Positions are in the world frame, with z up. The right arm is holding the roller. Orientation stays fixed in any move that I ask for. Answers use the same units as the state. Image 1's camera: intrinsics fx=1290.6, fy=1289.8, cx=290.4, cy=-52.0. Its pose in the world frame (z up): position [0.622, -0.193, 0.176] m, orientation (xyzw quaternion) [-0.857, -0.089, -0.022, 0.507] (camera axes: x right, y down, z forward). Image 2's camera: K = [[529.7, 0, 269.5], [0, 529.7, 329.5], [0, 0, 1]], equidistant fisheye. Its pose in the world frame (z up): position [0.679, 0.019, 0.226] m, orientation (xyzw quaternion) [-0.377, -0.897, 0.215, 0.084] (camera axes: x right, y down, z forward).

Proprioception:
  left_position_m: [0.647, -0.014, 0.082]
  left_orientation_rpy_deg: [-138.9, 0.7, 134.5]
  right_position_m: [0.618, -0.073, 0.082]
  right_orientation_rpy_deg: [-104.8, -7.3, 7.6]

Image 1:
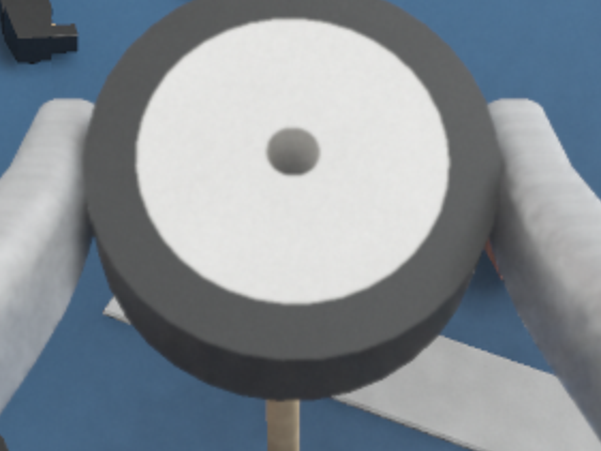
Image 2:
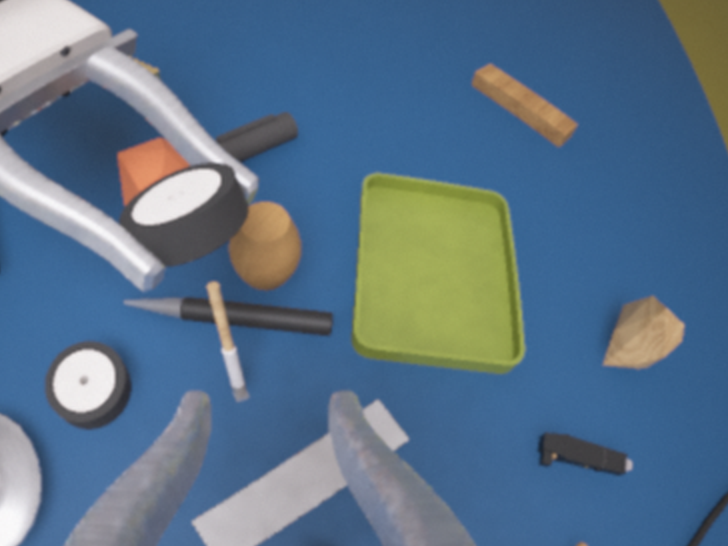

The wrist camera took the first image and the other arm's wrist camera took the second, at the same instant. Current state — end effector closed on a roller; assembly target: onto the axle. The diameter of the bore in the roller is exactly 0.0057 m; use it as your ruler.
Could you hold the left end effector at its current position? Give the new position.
[0.647, -0.014, 0.082]
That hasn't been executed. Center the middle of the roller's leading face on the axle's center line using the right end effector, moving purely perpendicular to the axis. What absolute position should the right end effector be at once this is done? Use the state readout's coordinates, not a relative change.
[0.617, -0.071, 0.082]
